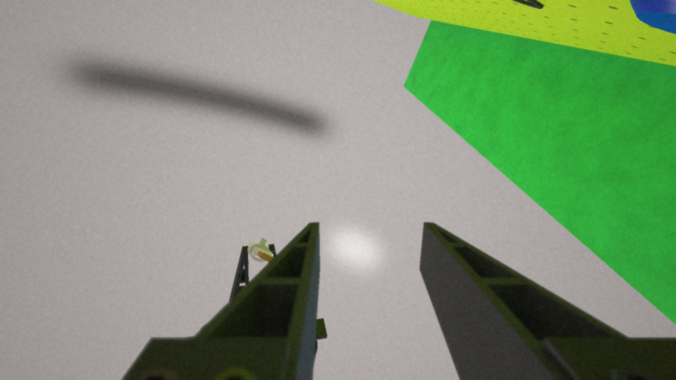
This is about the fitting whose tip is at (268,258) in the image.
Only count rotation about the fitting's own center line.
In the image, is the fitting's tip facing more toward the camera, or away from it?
Toward
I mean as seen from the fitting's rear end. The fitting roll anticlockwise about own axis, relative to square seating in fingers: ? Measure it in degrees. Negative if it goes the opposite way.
27
